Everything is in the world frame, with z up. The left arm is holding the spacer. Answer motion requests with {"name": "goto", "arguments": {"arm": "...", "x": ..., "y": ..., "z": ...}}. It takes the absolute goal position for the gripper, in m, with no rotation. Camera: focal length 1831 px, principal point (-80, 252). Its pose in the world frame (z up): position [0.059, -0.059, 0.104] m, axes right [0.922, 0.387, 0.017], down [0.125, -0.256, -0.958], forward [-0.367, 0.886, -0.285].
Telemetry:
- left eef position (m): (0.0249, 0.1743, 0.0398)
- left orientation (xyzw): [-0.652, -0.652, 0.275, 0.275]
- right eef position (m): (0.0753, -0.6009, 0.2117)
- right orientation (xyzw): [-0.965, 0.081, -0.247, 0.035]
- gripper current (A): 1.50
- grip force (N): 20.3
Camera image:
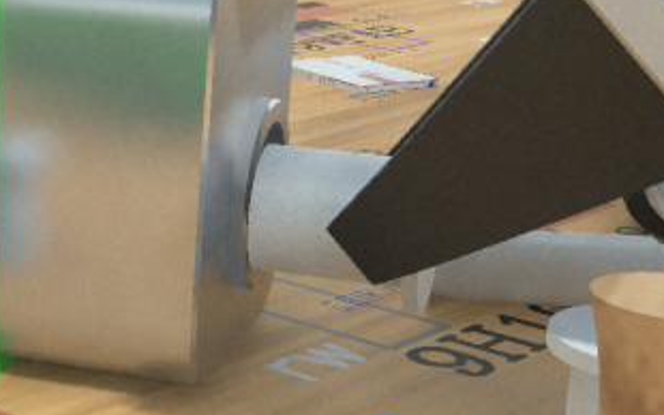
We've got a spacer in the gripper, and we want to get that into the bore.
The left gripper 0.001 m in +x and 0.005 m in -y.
{"name": "goto", "arguments": {"arm": "left", "x": 0.0259, "y": 0.1693, "z": 0.0398}}
